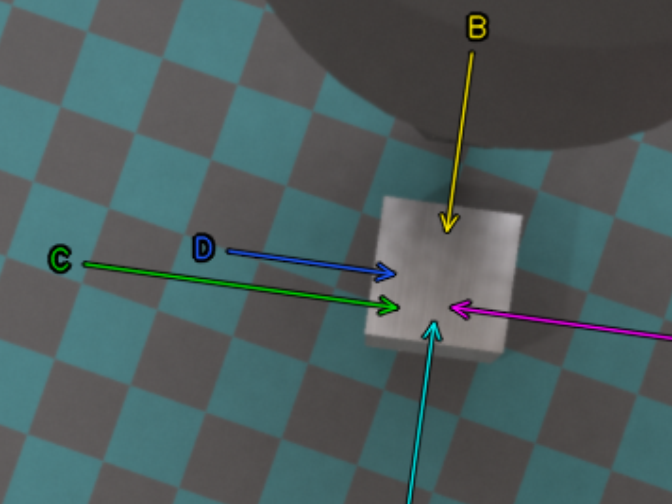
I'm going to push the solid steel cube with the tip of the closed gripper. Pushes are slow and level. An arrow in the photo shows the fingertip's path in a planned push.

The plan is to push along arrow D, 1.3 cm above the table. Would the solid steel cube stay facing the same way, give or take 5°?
Yes
